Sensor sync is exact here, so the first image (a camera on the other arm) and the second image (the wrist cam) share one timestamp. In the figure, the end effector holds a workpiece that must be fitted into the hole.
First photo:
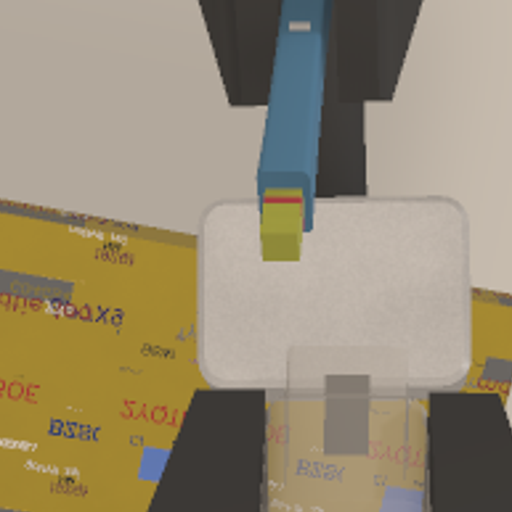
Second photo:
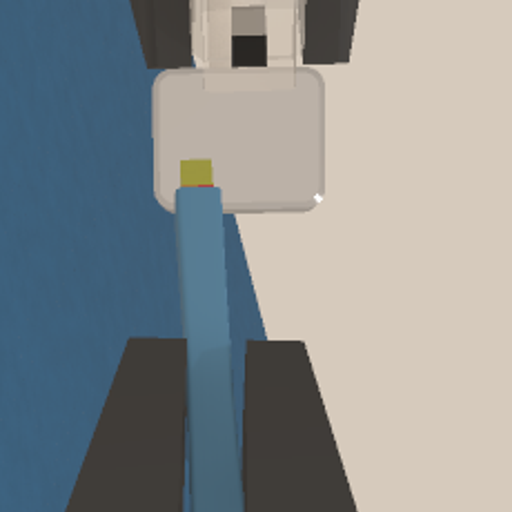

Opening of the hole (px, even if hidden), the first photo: [347, 392]
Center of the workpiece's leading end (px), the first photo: [279, 247]
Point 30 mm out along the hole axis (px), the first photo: [349, 214]
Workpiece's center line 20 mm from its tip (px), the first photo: [294, 117]
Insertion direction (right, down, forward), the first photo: [-0.02, 0.65, -0.76]
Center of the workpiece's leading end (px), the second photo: [195, 170]
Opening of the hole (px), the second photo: [249, 51]
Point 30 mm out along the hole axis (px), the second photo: [256, 211]
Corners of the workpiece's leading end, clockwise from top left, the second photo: [179, 159], [211, 158], [210, 181], [179, 182]
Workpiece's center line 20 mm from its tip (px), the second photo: [203, 301]
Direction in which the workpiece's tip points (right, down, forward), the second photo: [-0.04, -0.80, 0.60]
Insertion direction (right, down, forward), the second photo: [0.00, -0.72, 0.69]
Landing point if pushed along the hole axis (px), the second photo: [195, 110]
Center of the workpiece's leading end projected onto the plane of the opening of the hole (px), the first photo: [274, 322]
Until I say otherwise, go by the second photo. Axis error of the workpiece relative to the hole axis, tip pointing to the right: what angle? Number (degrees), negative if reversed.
-2
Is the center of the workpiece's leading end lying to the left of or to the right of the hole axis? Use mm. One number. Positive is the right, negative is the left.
-6.5
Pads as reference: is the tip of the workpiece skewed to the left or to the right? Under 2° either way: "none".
Left
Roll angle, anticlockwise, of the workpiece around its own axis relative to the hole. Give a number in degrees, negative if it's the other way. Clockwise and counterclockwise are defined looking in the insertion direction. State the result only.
-2
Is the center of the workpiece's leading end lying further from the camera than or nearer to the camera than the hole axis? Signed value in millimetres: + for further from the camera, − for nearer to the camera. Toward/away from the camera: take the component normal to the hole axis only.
7.9
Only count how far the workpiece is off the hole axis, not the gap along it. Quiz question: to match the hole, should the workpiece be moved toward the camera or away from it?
Toward it
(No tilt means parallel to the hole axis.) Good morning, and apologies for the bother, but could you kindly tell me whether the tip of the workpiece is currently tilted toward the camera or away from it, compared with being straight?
Toward
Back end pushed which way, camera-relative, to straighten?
Toward the camera.
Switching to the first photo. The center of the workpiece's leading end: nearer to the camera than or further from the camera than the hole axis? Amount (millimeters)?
7.6 mm nearer
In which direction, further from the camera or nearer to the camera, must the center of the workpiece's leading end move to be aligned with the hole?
Further
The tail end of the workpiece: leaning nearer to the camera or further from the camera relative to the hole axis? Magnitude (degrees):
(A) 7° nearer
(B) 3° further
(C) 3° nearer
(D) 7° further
A
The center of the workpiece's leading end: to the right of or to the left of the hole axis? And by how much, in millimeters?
6.8 mm left
